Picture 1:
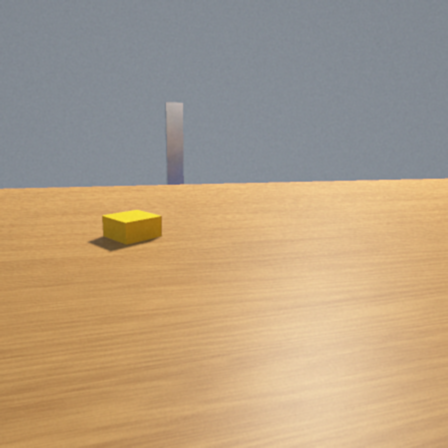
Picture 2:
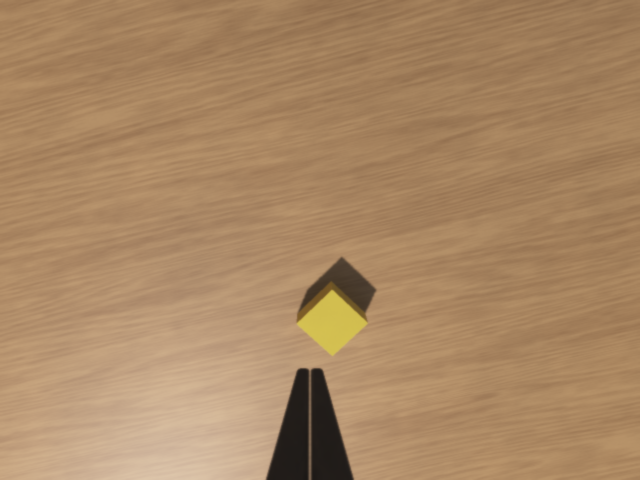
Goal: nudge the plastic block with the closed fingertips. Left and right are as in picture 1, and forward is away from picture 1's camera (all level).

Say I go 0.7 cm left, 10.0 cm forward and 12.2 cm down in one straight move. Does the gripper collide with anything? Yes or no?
No
